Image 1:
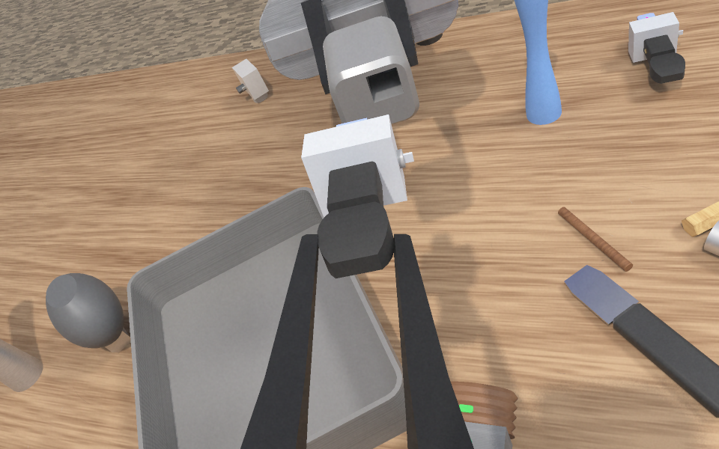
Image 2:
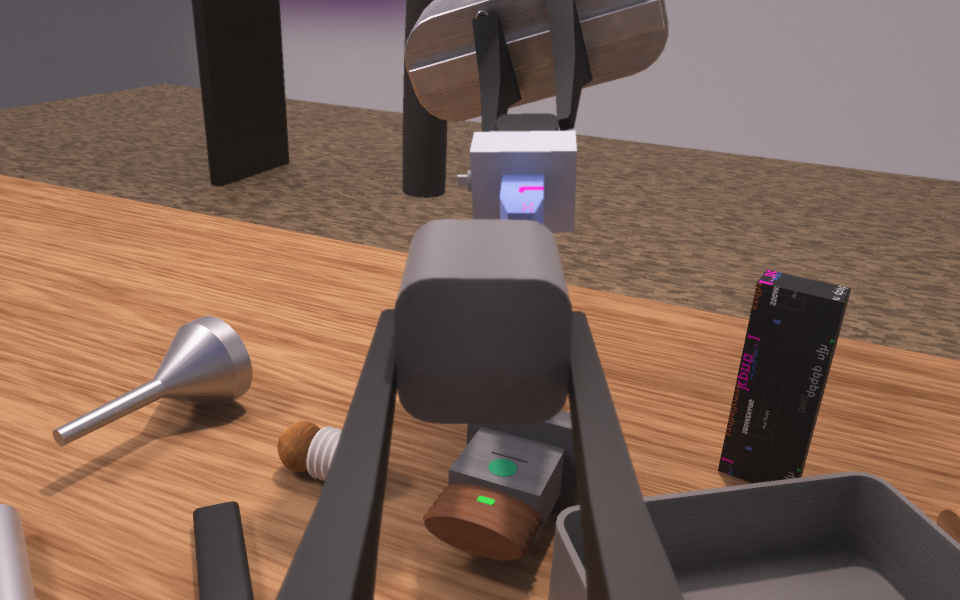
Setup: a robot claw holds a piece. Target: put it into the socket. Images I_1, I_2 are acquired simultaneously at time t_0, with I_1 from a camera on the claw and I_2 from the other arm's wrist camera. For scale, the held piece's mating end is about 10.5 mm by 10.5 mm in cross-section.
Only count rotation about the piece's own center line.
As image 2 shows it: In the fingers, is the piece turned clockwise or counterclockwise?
clockwise
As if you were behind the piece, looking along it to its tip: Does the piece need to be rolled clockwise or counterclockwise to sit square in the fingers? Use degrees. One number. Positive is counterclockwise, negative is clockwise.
-15
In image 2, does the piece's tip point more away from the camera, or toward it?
toward
